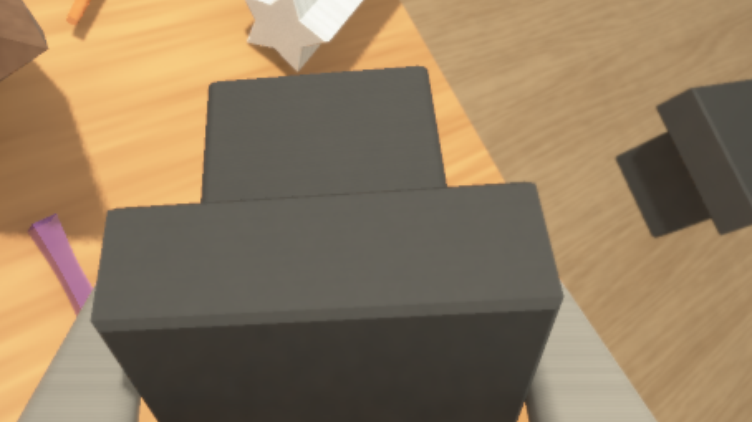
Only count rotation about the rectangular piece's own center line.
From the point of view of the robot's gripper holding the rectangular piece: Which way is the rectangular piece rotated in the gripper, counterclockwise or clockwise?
counterclockwise
